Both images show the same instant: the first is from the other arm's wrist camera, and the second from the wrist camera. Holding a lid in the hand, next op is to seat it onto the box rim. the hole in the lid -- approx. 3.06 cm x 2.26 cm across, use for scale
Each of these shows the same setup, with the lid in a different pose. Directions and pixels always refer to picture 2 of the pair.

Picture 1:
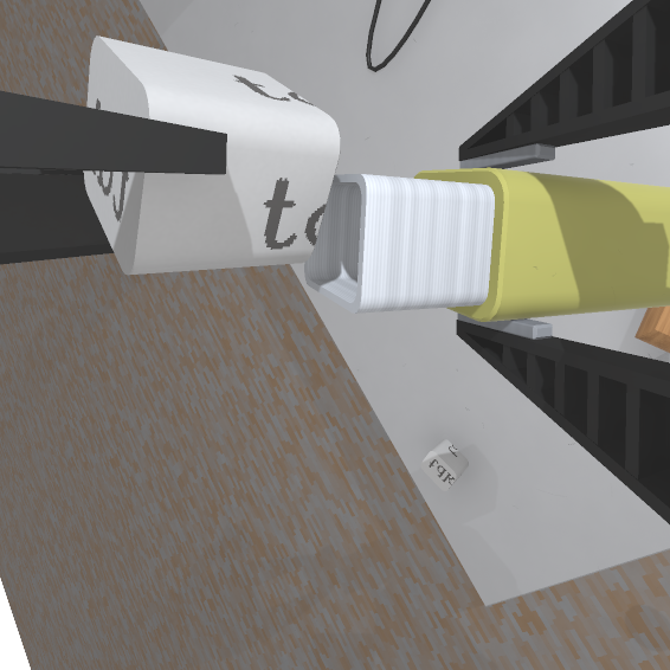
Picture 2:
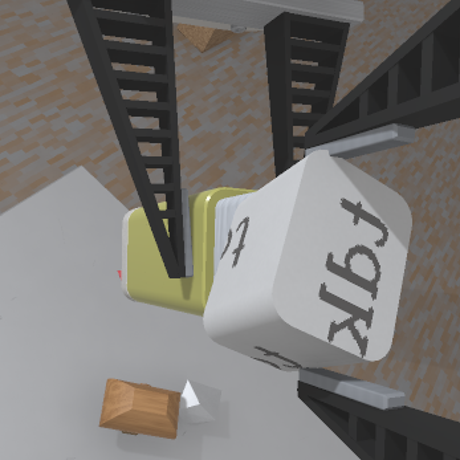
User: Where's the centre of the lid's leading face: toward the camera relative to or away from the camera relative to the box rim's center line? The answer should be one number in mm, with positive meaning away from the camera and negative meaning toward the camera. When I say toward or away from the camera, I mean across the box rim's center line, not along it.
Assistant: -12.0
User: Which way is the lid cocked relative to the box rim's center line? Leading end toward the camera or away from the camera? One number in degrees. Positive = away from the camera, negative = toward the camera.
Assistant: -1
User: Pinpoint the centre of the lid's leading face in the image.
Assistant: (270, 283)
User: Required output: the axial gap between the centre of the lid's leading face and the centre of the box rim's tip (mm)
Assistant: 7.4

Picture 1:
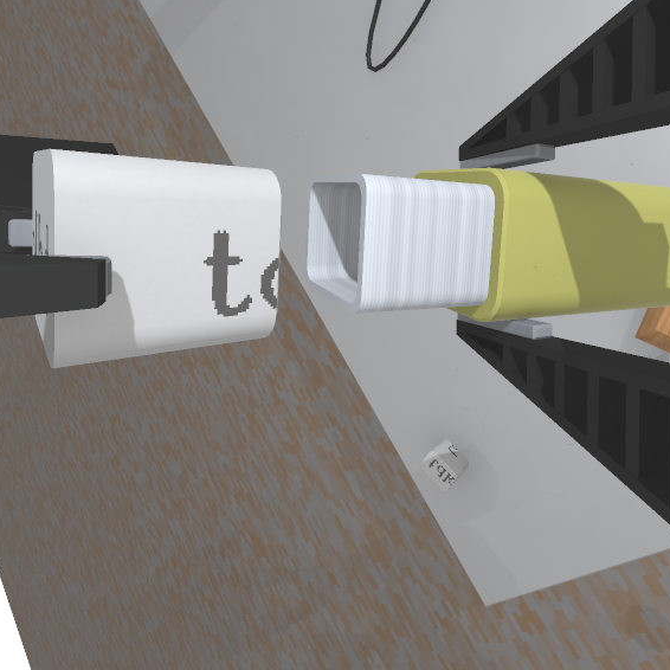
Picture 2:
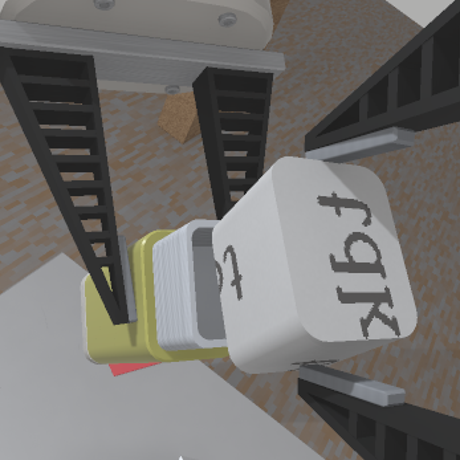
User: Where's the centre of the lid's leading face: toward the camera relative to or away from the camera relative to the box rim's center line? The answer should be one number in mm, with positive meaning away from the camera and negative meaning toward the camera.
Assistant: +0.9
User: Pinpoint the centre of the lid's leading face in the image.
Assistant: (272, 293)
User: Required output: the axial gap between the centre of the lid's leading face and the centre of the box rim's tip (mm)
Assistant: 14.7

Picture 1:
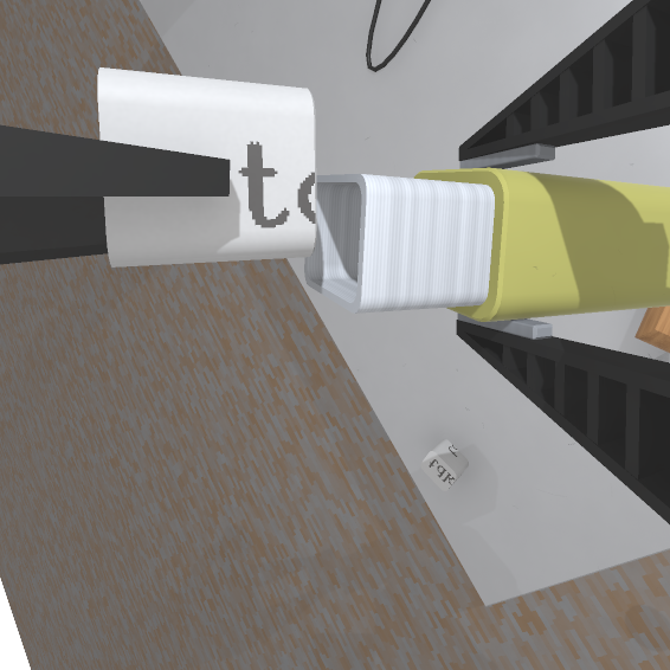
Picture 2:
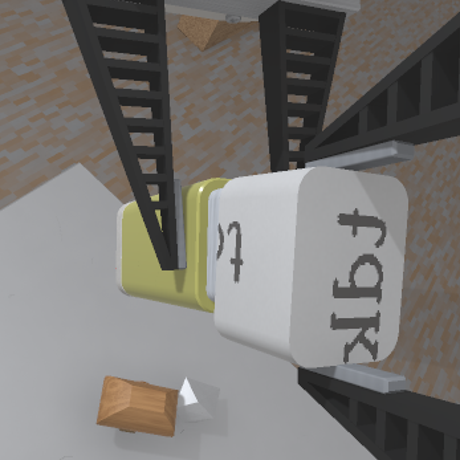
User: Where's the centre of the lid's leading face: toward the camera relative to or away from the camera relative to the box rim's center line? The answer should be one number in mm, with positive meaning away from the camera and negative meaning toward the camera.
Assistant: -10.2
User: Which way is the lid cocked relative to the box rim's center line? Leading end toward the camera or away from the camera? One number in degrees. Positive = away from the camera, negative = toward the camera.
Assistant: -3
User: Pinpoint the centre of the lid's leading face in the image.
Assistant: (268, 260)
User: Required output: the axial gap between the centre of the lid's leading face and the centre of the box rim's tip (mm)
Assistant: 6.1
